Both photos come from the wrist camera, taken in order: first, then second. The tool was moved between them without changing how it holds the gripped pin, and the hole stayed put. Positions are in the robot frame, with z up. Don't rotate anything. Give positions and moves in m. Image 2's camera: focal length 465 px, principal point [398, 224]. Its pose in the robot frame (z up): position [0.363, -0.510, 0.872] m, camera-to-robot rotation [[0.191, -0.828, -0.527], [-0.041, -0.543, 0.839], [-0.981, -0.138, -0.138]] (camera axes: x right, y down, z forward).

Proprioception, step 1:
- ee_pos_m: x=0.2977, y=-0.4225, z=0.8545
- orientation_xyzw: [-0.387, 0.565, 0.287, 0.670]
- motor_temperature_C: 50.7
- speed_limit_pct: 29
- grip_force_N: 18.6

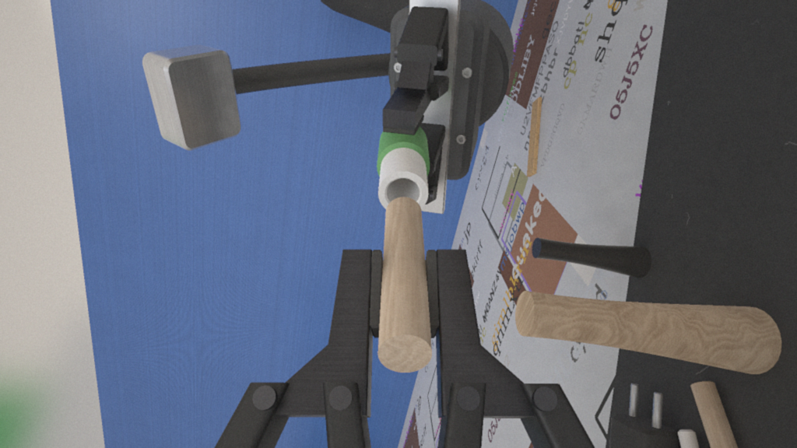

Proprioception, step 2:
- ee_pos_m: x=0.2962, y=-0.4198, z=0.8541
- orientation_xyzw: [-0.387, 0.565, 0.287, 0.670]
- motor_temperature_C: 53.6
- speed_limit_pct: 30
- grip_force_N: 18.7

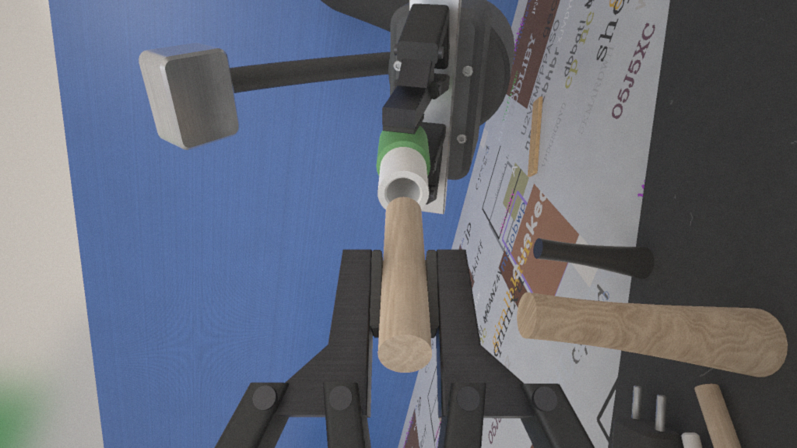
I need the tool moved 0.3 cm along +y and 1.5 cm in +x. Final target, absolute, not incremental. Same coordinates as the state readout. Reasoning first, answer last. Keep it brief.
Now at x=0.2962, y=-0.4198, z=0.8541
Move by x=0.0150, y=0.0030, z=0.0000
x: 0.2962 + 0.0150 = 0.3112
y: -0.4198 + 0.0030 = -0.4168
z: 0.8541 + 0.0000 = 0.8541
Answer: x=0.3112, y=-0.4168, z=0.8541
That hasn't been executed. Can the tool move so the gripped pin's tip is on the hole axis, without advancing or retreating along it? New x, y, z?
x=0.2920, y=-0.4198, z=0.8534
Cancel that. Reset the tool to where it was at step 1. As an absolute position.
x=0.2977, y=-0.4225, z=0.8545
